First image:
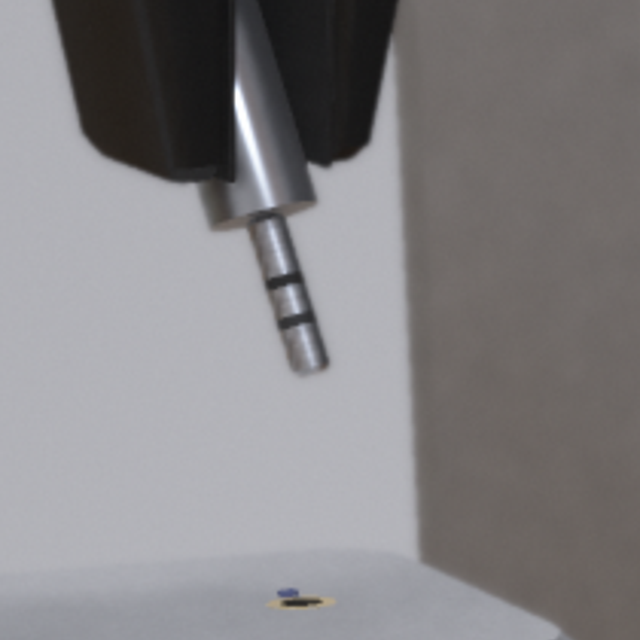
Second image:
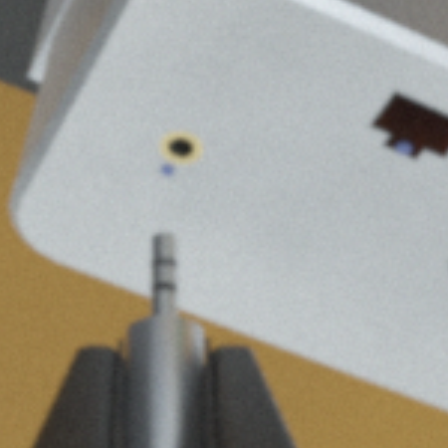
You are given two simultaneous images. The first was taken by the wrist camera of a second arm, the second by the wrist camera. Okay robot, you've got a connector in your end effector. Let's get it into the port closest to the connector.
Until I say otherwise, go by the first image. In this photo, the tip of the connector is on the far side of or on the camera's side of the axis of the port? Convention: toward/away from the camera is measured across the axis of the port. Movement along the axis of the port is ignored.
camera's side

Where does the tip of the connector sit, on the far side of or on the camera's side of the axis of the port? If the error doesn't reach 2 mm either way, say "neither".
camera's side

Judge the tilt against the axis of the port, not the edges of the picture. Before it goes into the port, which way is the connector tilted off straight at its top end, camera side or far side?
Far side

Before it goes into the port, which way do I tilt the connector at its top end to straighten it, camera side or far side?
Camera side

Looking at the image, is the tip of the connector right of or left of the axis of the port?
right

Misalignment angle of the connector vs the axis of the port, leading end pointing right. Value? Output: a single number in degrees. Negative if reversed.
14

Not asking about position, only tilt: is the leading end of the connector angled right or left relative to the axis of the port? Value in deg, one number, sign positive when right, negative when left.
14
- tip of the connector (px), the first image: (312, 374)
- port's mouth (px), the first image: (301, 603)
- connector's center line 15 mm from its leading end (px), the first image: (260, 205)
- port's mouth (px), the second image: (181, 147)
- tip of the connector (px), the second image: (164, 236)
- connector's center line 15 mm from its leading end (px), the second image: (164, 340)
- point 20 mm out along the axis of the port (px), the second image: (166, 249)
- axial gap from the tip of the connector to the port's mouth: 20.7 mm
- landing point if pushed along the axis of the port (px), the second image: (179, 130)
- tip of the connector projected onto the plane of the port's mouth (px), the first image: (326, 606)
